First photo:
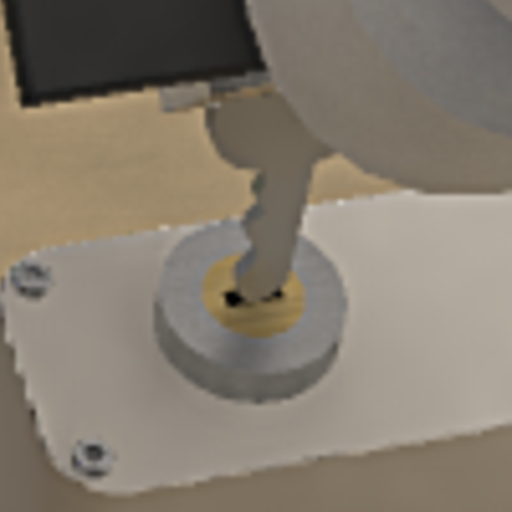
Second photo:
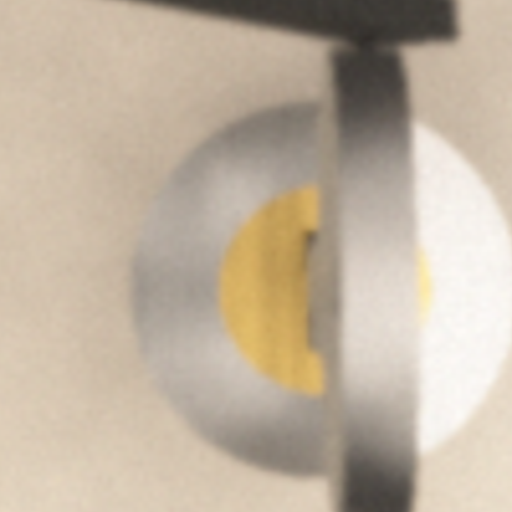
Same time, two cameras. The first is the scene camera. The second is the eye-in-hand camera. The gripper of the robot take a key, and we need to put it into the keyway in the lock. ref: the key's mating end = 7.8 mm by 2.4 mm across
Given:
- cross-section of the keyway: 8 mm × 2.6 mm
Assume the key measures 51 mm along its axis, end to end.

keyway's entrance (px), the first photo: [253, 294]
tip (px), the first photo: [253, 294]
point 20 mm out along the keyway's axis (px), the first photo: [275, 198]
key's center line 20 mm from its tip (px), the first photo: [275, 197]
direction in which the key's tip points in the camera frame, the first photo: [-0.12, 0.74, 0.66]
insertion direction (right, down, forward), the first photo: [-0.12, 0.74, 0.66]
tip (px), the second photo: [326, 290]
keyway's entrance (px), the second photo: [326, 290]
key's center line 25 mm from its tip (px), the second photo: [348, 288]
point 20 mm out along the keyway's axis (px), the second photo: [341, 289]
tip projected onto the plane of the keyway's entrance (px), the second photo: [326, 290]
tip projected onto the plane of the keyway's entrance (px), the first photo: [253, 294]
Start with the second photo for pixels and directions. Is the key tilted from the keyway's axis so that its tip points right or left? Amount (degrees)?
0 degrees
